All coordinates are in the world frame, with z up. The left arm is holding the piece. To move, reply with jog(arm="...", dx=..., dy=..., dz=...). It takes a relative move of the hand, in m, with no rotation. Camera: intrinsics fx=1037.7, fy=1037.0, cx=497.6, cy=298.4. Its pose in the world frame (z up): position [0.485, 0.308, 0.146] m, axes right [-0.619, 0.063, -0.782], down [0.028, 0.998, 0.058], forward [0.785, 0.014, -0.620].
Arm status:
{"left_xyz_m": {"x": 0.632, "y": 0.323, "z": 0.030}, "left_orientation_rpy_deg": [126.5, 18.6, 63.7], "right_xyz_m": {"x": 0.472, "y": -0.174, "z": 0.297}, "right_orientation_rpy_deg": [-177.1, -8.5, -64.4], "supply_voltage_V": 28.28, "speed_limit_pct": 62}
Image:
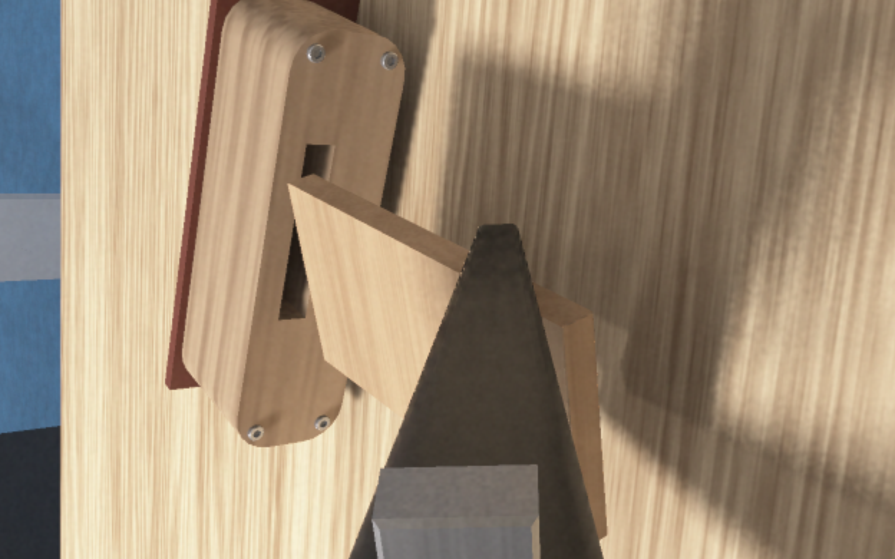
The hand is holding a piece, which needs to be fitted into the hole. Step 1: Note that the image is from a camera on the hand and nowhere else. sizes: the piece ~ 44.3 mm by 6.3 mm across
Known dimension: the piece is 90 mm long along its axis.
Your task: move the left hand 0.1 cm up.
jog(arm="left", dx=0.000, dy=0.000, dz=0.001)
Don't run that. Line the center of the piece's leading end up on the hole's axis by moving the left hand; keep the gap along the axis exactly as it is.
jog(arm="left", dx=0.000, dy=0.000, dz=-0.007)
